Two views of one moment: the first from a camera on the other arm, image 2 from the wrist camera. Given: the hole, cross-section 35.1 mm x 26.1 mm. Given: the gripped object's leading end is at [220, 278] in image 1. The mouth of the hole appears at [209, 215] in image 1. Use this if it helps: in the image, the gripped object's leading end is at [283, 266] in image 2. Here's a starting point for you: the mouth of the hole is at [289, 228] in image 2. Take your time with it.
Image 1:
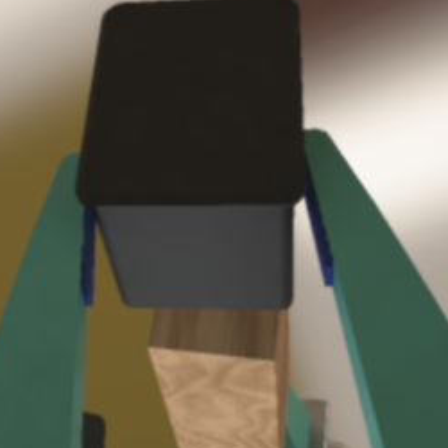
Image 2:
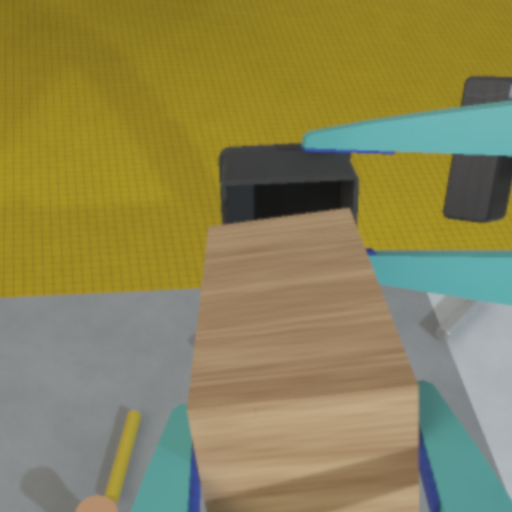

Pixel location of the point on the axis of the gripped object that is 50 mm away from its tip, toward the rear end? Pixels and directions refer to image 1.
[233, 375]
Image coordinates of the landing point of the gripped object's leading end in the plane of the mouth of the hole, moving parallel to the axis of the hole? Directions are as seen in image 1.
[210, 201]
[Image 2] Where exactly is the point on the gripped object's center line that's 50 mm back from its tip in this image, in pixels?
[294, 360]
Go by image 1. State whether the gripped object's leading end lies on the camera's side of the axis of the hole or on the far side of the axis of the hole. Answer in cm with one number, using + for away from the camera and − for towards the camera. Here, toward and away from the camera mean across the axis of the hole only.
0.3
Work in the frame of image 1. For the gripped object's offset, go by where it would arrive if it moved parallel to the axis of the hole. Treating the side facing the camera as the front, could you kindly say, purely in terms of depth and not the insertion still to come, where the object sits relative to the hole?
Behind it
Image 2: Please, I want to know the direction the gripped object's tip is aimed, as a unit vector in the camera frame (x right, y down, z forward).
[0.04, -0.53, 0.85]
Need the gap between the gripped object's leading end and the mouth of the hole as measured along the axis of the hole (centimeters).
2.8 cm
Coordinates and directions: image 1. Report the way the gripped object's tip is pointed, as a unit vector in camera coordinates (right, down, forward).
[-0.17, -0.59, -0.79]
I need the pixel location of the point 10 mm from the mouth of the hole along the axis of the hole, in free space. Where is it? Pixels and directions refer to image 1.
[213, 244]
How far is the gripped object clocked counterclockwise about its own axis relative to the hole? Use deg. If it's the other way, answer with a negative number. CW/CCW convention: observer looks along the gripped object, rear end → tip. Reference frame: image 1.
5
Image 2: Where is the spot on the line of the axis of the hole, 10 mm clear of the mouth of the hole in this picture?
[291, 240]
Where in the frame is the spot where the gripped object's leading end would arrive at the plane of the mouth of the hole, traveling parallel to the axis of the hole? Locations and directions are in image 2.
[278, 229]
